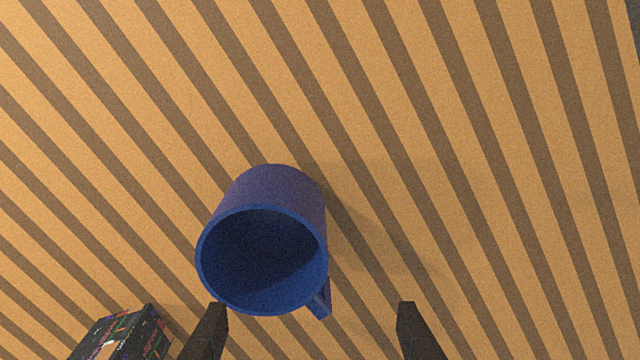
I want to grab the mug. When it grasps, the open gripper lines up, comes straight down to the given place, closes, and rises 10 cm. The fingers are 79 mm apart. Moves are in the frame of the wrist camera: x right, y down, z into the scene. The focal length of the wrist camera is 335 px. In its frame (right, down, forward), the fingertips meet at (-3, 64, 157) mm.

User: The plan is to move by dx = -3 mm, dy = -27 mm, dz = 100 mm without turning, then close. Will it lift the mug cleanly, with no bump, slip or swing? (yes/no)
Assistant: yes
